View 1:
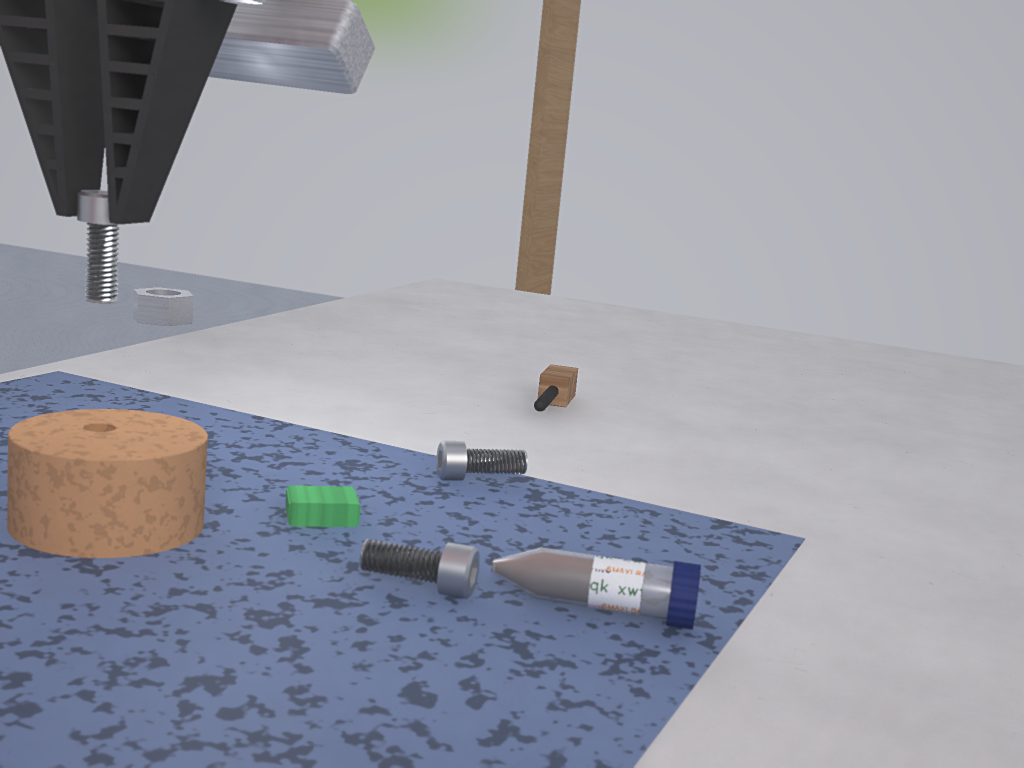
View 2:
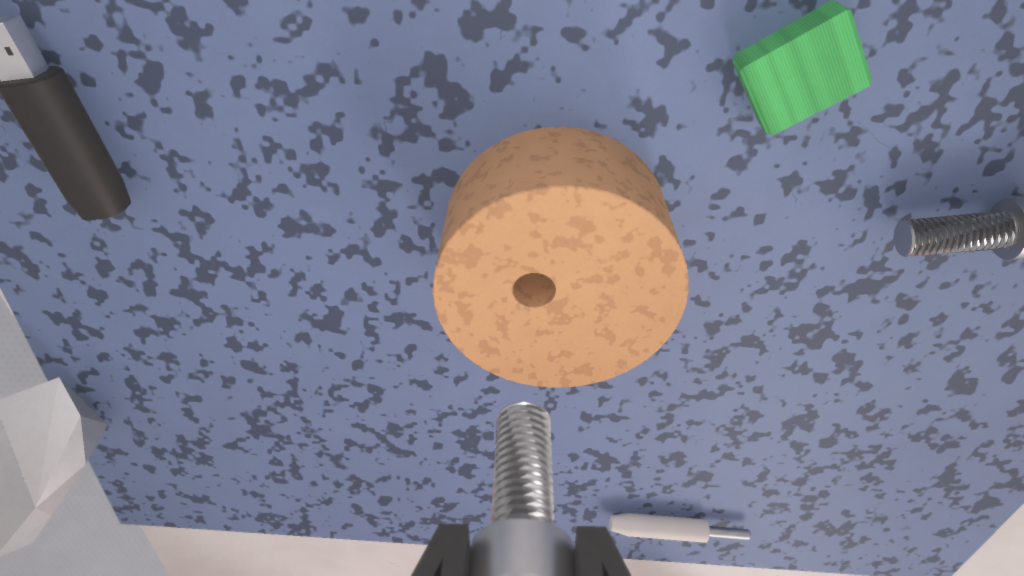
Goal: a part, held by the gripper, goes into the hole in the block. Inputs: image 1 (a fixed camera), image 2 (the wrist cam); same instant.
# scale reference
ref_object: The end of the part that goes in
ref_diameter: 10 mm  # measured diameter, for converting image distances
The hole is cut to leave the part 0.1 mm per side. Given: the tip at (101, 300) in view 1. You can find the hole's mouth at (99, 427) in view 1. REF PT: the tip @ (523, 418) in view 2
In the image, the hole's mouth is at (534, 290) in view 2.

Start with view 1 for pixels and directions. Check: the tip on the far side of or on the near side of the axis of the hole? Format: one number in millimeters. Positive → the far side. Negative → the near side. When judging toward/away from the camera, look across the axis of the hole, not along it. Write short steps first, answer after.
View 1: tip at (101, 300), hole at (99, 427)
View 2: tip at (523, 418), hole at (534, 290)
Let g be the gap along the axis, d the offset away from view 1's camera, and s the offset to the right in view 1
s ≈ -0.5 mm
In view 1 it looks 40.0 mm out along the axis: 0.96 g + 0.27 d = 40.0
In view 2 it looks 23.2 mm out along the axis: 0.61 g - 0.64 d - 0.46 s = 23.2
Solving: g = 40.8 mm, d = 3.0 mm
=> +3.0
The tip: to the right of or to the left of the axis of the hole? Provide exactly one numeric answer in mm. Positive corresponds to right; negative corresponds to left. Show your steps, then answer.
Tip at (101, 300), hole at (99, 427)
Gap along the axis ≈ 40.7 mm
Pushed straight in, it lands at (98, 425)
Its miss has a component of 1.6 px left
Scale that way ≈ 3.27 px/mm
Offset = 1.6 / 3.27 = 0.5 mm
=> -0.5
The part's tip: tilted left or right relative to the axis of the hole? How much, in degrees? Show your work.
Tip at (101, 300)
30 mm back along its center line: (103, 205)
If it were straight, that would be at (103, 205)
The difference has a component of 0.0 px left
At about 3.4 px/mm, that's 0.0 / 3.4 = 0.0 mm
Its rear end leans asin(0.0 / 30) = 0° that way
=> 0 degrees
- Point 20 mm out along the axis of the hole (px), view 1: (101, 366)
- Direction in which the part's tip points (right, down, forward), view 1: [-0.10, 0.97, 0.21]
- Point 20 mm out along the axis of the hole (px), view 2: (534, 348)
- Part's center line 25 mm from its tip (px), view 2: (522, 547)
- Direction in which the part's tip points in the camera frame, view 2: [0.02, -0.61, 0.79]
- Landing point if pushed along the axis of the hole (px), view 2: (525, 283)
